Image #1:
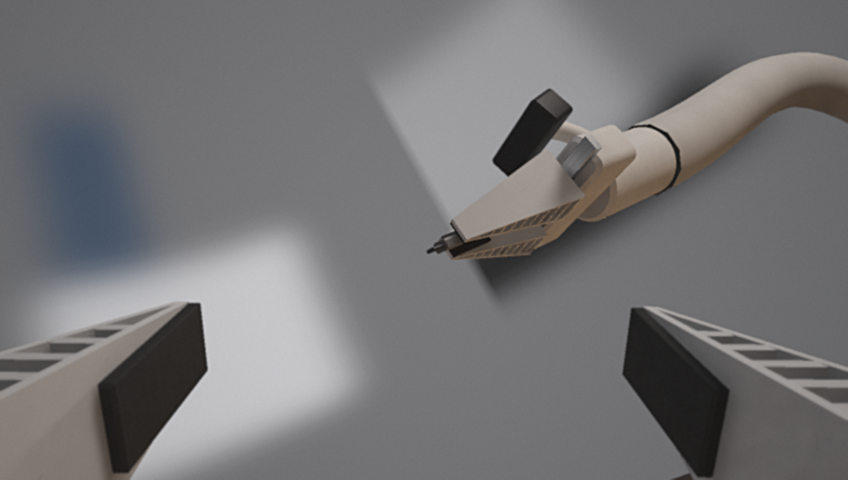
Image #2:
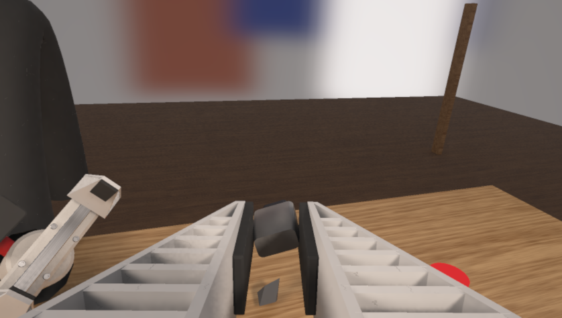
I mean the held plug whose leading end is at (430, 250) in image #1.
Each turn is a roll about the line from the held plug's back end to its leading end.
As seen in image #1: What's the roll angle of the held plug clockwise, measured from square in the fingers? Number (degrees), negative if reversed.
17
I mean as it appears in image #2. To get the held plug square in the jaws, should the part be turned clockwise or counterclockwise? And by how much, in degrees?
Clockwise, 17°
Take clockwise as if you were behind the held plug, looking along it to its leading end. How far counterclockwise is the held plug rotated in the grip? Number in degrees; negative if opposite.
17
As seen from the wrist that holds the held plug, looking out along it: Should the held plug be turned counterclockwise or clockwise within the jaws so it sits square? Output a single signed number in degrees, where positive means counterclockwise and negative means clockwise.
-17
